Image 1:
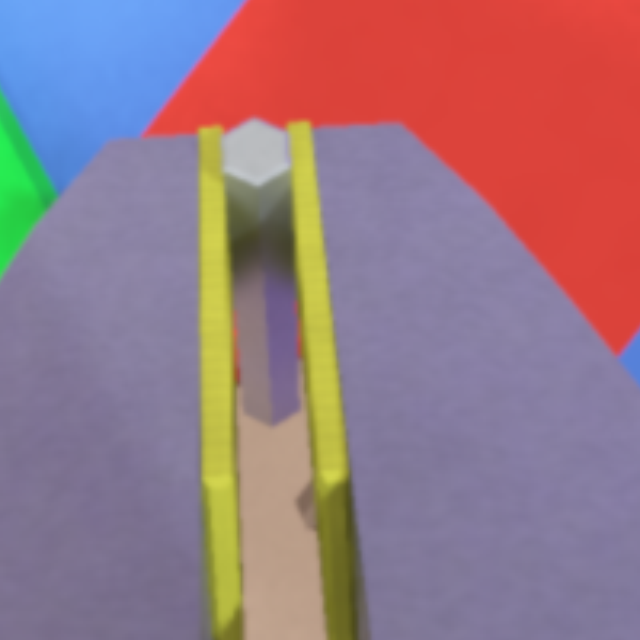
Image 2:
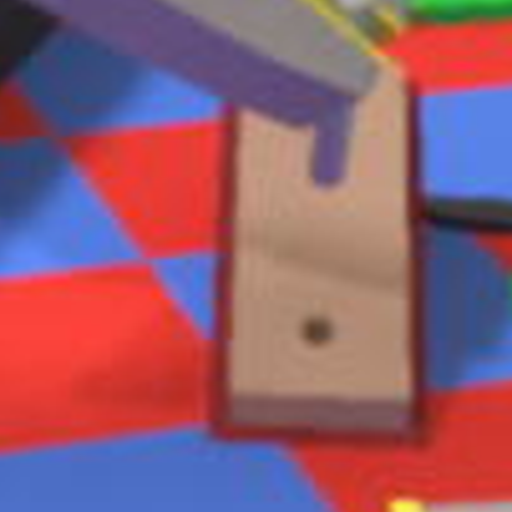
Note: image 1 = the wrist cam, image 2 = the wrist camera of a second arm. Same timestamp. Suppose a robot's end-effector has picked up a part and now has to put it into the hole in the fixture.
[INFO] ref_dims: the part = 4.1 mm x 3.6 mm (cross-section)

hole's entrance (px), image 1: [324, 504]
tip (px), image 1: [270, 398]
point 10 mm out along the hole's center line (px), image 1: [317, 458]
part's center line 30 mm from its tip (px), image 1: [255, 152]
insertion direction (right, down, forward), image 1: [0.11, 0.57, 0.81]
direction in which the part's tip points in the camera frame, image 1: [0.07, 0.64, 0.77]
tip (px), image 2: [325, 176]
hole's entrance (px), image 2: [317, 330]
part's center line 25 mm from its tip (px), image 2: [348, 26]
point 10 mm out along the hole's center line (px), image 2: [320, 275]
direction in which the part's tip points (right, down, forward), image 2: [-0.02, 0.62, 0.78]
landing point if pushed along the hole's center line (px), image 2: [318, 314]
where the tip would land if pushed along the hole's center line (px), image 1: [293, 517]
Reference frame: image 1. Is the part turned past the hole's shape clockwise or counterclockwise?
clockwise
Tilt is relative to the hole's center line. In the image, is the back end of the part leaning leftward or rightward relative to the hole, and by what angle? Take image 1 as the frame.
Rightward, 3°
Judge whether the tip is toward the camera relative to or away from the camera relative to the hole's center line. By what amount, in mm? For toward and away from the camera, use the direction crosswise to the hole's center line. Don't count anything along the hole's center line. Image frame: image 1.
toward, 0.5 mm
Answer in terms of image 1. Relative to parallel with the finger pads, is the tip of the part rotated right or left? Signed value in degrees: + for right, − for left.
0
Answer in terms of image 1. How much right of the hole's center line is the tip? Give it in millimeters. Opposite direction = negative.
-2.4
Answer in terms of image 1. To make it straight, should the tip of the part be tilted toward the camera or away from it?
The tip should be tilted 4° away from the camera.
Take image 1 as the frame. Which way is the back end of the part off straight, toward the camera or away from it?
Away from the camera, by 4°.
